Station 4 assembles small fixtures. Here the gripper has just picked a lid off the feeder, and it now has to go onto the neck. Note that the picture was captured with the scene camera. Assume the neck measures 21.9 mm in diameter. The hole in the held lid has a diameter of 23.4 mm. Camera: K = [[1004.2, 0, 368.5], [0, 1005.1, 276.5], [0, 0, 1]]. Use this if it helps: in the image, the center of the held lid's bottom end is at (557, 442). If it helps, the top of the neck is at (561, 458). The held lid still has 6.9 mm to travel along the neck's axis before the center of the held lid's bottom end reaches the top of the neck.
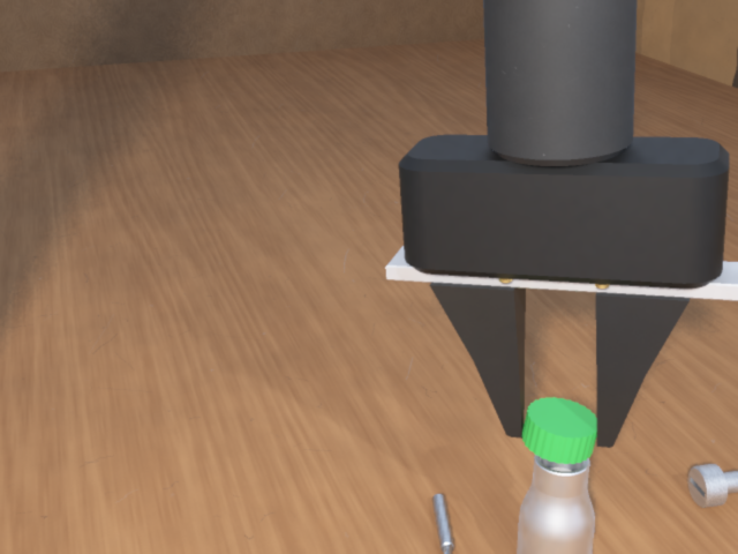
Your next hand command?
Tilt the lid's upper end 7.2° left, pivoting on its bottom. Move the lid 2.4 mm right. Then slide it straight on.
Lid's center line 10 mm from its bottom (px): (562, 421)
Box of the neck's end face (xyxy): [535, 443, 588, 473]
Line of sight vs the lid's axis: 57.2°
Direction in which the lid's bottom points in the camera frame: [-0.11, 0.89, 0.43]
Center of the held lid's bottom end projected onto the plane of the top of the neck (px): (555, 457)
